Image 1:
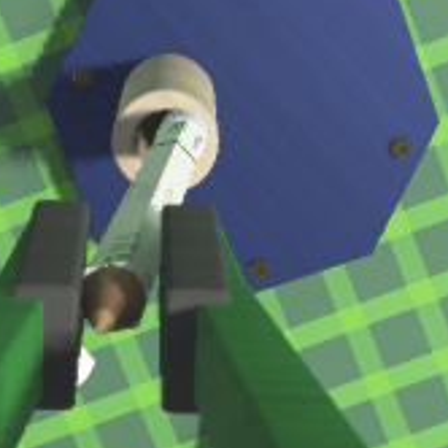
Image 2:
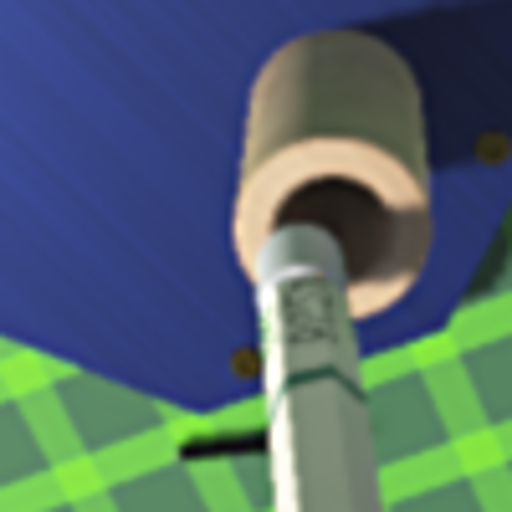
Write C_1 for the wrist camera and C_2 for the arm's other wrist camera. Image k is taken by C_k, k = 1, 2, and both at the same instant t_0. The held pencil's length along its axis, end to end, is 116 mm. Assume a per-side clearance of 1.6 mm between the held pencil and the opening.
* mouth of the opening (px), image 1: (164, 142)
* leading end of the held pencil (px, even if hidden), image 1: (183, 131)
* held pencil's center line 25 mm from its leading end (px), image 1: (172, 157)
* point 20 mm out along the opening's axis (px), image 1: (162, 170)
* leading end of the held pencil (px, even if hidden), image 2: (299, 260)
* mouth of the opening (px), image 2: (333, 231)
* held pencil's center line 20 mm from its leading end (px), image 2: (310, 349)
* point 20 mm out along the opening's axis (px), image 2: (332, 308)
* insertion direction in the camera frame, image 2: [0.07, -0.42, 0.91]
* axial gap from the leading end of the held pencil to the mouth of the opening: 1.4 mm
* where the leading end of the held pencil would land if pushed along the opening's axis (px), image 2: (299, 255)
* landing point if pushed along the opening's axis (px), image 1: (183, 129)

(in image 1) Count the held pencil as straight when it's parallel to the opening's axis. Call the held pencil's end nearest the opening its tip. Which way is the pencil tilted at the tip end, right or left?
Right

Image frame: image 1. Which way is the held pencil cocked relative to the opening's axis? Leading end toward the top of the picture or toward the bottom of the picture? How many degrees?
3° down

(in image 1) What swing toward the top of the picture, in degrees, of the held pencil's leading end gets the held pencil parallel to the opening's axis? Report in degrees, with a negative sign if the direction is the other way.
+3

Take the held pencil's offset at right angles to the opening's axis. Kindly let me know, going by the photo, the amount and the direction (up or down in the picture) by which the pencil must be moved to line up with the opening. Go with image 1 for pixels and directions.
Down, 2.5 mm

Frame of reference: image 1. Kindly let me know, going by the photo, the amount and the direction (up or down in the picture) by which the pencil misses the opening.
Up, 2.5 mm
